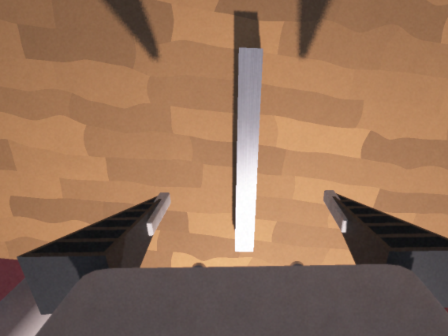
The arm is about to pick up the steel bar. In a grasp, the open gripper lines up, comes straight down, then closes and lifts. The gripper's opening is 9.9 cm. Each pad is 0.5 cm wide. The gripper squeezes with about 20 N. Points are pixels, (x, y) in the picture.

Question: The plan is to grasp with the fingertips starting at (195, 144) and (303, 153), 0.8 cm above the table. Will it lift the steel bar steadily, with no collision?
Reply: Yes
